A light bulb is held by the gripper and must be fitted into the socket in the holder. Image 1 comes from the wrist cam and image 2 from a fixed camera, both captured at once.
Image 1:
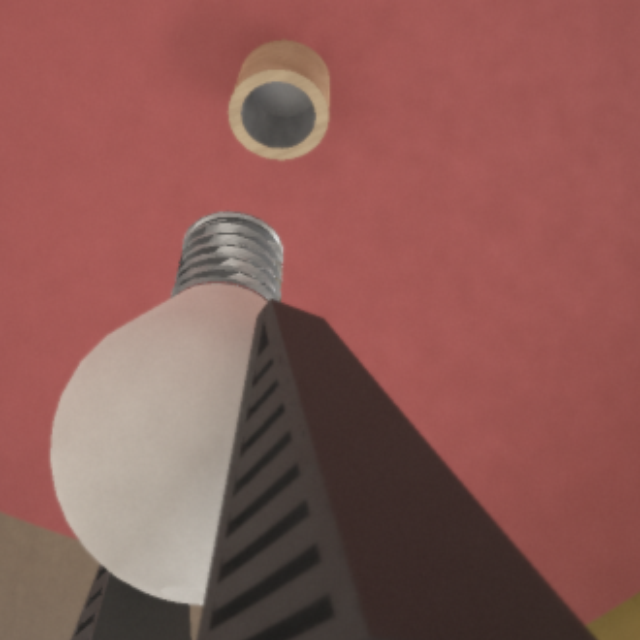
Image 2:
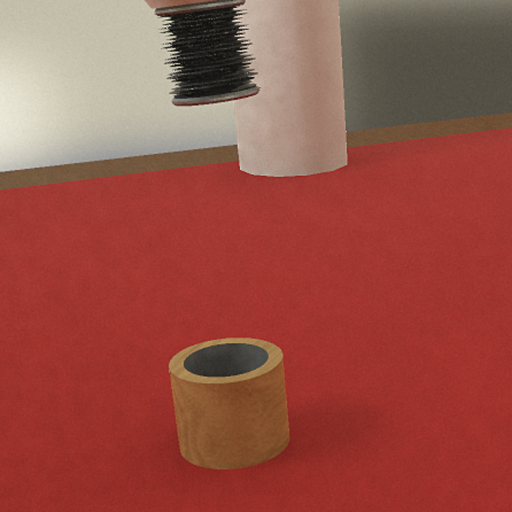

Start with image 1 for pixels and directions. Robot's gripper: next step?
Tilt the light bulb's back end 3 deg to the left and 4 deg nearer to the camera, pivoting on its leading end. Shift the light bulb 5 mm to the right and 2 mm further from the camera. Then push it straight in.
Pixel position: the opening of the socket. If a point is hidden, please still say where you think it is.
(278, 116)
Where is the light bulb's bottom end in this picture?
(233, 247)
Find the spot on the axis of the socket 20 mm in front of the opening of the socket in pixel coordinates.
(273, 143)
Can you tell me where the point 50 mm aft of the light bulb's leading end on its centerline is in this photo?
(210, 411)
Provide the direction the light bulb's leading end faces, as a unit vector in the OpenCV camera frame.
[0.06, -0.61, 0.79]
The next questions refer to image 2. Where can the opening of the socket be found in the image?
(226, 359)
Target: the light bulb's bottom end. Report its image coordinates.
(216, 99)
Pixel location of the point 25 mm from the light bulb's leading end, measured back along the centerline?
(200, 6)
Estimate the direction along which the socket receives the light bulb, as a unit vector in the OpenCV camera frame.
[0.04, 0.92, 0.39]
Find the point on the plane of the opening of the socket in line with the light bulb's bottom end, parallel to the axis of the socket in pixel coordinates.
(242, 357)
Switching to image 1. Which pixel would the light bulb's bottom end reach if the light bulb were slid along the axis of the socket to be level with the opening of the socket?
(265, 109)
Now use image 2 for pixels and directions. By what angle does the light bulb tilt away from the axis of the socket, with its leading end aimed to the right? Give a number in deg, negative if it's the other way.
4
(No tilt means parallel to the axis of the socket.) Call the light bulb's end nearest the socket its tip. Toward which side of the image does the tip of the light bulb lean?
Right
